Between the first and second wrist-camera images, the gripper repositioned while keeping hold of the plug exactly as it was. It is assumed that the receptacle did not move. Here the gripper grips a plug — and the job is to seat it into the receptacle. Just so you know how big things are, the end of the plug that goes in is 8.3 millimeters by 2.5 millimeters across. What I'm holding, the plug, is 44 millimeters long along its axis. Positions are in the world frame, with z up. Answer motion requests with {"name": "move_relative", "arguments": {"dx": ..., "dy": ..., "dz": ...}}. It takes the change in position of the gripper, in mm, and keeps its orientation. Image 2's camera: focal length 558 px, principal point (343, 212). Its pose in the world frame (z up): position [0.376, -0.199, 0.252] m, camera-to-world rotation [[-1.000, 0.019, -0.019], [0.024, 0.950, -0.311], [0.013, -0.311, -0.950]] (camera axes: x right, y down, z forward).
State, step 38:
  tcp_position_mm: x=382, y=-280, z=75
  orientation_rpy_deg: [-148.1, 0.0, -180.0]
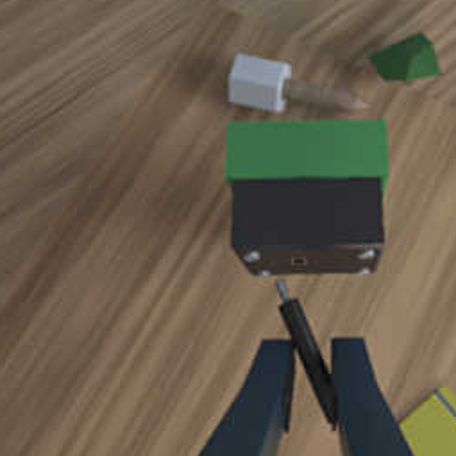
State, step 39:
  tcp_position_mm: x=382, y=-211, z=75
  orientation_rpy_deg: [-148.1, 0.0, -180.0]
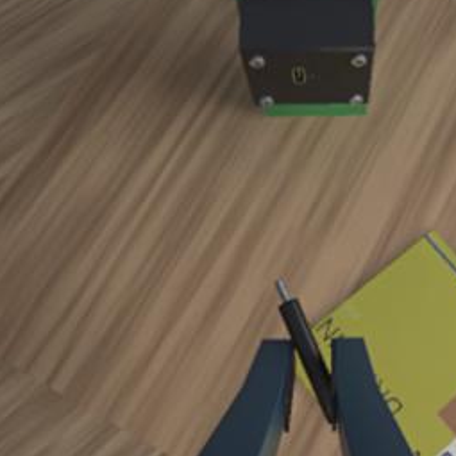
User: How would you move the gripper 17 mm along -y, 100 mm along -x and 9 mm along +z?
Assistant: {"name": "move_relative", "arguments": {"dx": -100, "dy": -17, "dz": 9}}

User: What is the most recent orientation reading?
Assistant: [-148.1, 0.0, -180.0]
